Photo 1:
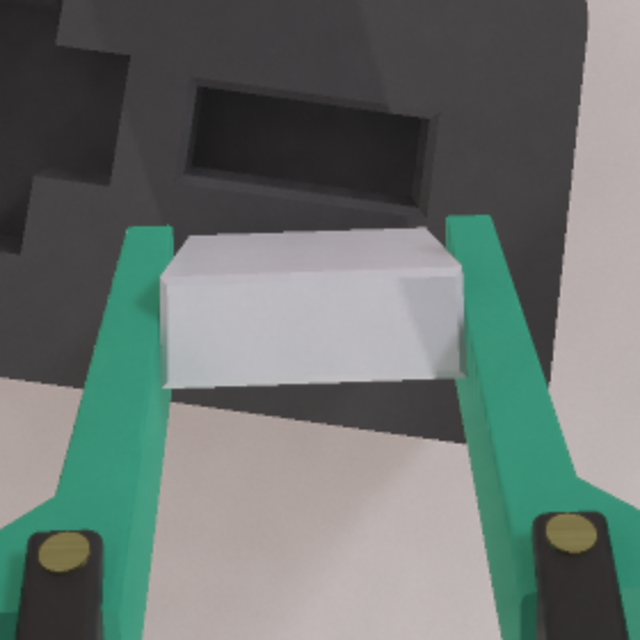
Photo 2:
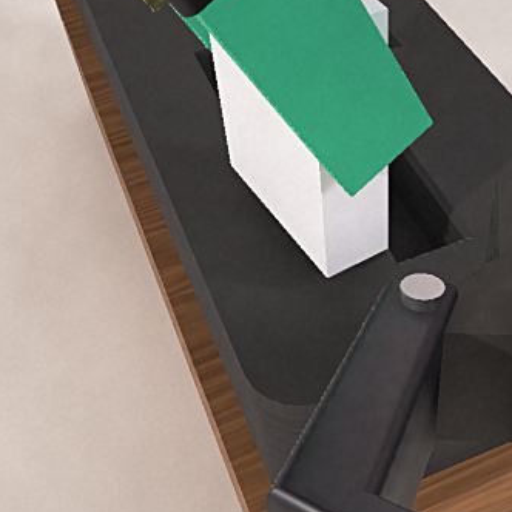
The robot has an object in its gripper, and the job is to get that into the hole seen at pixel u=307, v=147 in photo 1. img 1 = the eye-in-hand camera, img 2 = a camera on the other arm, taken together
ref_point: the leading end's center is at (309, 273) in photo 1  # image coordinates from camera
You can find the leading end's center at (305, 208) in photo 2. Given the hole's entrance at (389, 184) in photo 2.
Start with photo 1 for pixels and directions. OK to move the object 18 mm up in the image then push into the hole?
Not yet. Turn the object 10° clockwise, as seen from its rear end. Then make that move, and guide it straight in.
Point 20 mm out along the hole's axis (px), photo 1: (307, 157)
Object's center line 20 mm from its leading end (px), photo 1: (310, 292)
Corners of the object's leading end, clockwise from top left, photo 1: (196, 241), (419, 233), (422, 306), (197, 314)
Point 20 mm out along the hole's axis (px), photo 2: (385, 101)
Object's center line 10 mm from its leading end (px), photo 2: (302, 167)
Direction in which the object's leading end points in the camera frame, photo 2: [0.02, 0.68, 0.73]
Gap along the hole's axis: 4 mm
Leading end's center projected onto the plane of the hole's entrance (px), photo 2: (307, 222)
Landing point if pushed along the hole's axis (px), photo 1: (309, 269)
